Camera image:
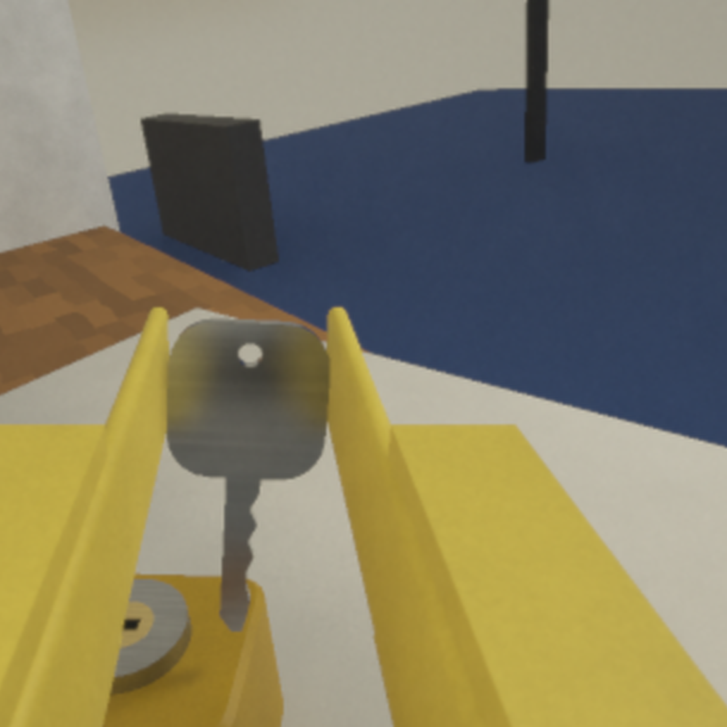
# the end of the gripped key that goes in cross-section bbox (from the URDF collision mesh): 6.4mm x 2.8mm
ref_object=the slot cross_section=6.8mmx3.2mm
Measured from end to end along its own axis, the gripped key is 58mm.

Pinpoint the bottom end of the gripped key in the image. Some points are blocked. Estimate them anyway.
(236, 627)

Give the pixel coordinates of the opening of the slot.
(123, 624)

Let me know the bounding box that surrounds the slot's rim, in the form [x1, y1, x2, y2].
[104, 617, 141, 631]

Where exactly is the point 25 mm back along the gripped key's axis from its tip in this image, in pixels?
(242, 501)

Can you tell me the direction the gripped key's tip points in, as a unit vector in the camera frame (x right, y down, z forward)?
[-0.05, 0.98, 0.21]

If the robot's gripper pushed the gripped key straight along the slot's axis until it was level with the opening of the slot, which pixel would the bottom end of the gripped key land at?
(238, 639)

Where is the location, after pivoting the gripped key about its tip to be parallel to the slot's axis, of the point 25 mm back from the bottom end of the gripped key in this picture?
(214, 518)

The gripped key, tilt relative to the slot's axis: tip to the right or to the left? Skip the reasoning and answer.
Left

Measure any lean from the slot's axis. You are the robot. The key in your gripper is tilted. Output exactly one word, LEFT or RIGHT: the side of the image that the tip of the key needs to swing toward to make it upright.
RIGHT

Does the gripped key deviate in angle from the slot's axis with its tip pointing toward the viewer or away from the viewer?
Toward

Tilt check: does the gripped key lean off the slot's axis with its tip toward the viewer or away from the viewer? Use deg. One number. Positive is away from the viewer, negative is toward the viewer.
-9.9

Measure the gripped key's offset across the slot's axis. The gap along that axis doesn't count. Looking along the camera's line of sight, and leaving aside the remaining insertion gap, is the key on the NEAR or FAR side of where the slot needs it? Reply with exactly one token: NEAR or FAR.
NEAR

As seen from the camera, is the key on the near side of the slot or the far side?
near

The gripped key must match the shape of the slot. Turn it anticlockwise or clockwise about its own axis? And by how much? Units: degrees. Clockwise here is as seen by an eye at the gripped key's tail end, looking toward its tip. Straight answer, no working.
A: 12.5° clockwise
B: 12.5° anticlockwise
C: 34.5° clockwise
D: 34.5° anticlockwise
A

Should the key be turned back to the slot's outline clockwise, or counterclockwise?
clockwise
